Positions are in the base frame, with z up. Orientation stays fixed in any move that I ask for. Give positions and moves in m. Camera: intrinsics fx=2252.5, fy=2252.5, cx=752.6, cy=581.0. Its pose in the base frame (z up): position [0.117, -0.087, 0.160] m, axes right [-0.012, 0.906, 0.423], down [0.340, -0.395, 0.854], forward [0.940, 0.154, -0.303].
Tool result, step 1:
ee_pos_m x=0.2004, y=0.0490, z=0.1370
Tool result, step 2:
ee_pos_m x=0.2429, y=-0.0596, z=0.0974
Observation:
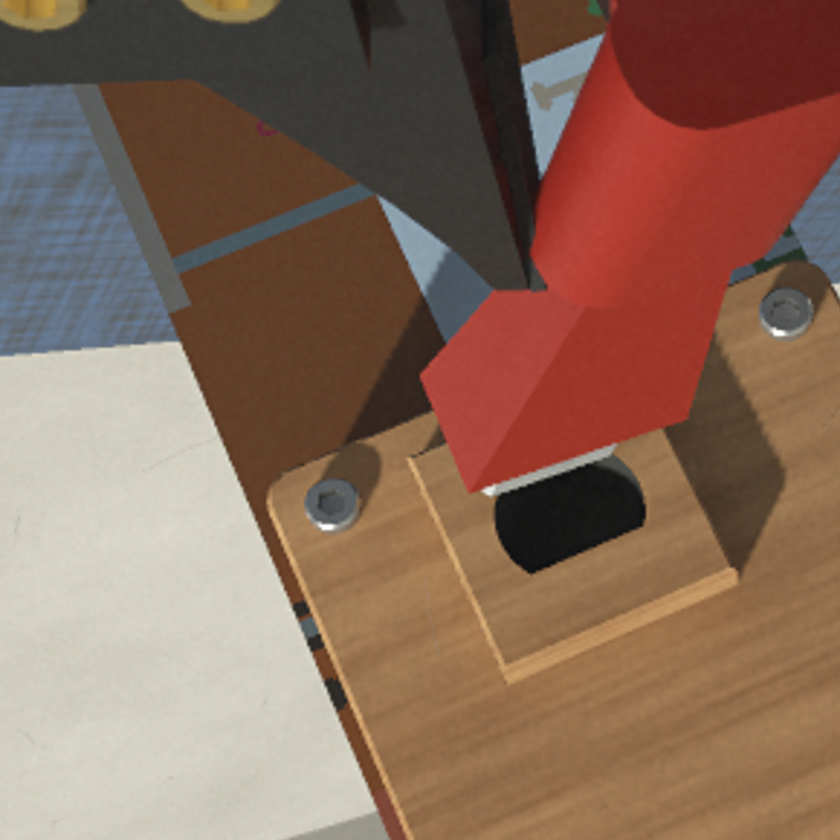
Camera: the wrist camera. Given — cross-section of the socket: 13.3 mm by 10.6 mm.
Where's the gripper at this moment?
x=0.2429, y=-0.0596, z=0.0974
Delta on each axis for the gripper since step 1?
x=0.0425, y=-0.1086, z=-0.0396
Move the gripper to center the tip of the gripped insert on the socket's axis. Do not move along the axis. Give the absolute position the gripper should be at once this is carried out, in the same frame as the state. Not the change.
x=0.2429, y=-0.0579, z=0.0976
